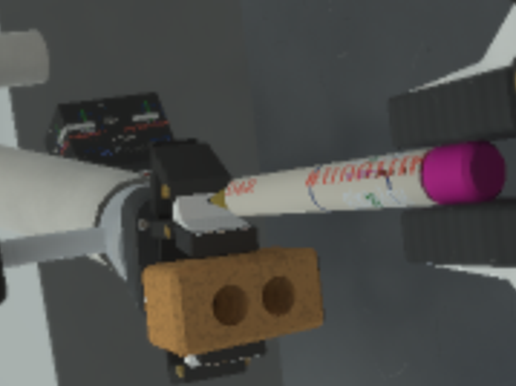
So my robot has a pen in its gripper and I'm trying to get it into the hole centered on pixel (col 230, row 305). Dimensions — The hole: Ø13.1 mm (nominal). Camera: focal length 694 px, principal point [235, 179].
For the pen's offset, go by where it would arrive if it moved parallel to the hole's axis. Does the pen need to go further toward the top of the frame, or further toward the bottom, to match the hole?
Further toward the bottom
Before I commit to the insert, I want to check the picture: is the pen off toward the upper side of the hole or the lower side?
It's off toward the upper side in the picture.
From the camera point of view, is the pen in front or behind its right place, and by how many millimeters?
In front, 12 mm
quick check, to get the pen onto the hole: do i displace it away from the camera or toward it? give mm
away from the camera, 12 mm
